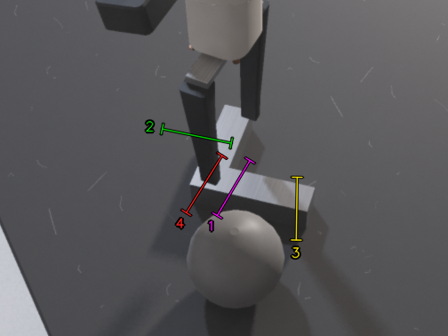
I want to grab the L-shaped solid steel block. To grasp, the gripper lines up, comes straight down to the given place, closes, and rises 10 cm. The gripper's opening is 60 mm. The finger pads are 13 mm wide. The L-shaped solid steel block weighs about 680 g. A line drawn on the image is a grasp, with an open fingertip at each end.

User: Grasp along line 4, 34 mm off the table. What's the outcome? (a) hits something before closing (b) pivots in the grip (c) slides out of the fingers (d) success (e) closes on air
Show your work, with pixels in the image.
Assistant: Open fingertips: (186, 212) and (222, 155)
Way in: clear.
Between the pads: nothing. They close 11 mm short of it.
Answer: e
